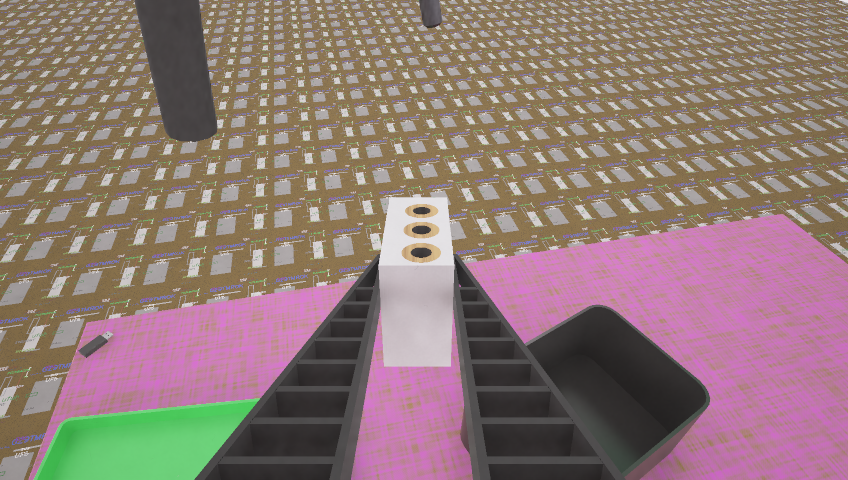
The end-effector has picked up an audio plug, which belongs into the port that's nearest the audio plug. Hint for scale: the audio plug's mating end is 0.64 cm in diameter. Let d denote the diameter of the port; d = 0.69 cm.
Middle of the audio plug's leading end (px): (433, 25)
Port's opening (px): (421, 210)
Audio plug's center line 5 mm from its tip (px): (430, 9)
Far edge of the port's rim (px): (421, 207)
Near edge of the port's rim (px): (421, 214)
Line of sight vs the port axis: 65 degrees
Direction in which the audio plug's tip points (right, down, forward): [0.19, 0.77, 0.61]
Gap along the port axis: 64.7 mm
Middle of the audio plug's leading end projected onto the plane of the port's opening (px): (431, 209)
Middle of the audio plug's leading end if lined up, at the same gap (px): (421, 26)
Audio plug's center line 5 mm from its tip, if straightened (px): (433, 8)

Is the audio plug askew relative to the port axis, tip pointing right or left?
Right

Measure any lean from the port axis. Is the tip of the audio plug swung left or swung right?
It's swung right.

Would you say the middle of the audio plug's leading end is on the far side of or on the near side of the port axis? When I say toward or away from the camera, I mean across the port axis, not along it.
Far side

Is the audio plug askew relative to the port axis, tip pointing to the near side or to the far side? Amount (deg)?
10 degrees to the far side

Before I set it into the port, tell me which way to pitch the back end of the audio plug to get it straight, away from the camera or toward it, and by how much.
Away from the camera by 10°

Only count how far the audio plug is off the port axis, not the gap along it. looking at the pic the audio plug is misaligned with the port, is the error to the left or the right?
to the right

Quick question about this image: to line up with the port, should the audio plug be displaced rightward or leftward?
It should be displaced leftward.
